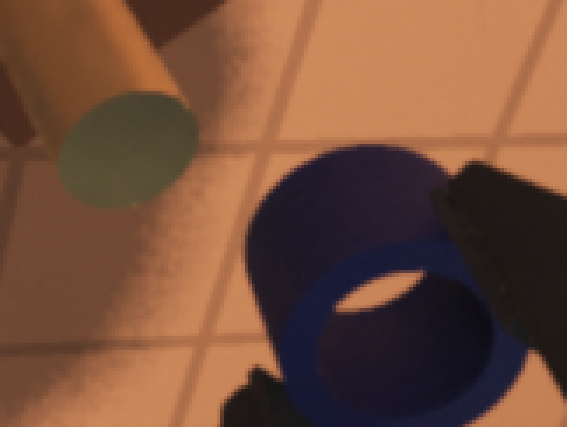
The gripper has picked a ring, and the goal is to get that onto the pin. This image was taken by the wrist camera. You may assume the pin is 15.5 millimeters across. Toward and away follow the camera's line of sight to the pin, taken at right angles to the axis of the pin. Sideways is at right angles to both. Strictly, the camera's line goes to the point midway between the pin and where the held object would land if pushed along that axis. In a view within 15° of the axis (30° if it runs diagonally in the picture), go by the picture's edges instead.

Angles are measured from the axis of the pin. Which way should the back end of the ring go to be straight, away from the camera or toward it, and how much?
Away from the camera, 15 degrees.
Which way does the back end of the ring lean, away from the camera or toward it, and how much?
Toward the camera, 15 degrees.
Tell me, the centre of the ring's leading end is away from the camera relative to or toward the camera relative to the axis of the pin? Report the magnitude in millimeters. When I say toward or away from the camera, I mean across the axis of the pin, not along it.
away, 11 mm
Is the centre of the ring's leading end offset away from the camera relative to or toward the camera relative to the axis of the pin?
away
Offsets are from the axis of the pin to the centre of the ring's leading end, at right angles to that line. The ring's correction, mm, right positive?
-15 mm
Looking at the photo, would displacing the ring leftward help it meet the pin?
Yes
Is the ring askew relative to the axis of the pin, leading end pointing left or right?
right
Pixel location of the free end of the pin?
(129, 150)
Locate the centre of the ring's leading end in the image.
(357, 242)
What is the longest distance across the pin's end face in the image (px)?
148 px
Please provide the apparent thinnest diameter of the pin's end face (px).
108 px
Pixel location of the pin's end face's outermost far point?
(158, 195)
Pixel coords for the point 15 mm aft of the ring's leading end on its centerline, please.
(395, 325)
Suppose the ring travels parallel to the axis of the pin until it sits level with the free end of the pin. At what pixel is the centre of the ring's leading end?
(290, 143)
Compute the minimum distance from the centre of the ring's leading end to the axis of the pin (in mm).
18 mm
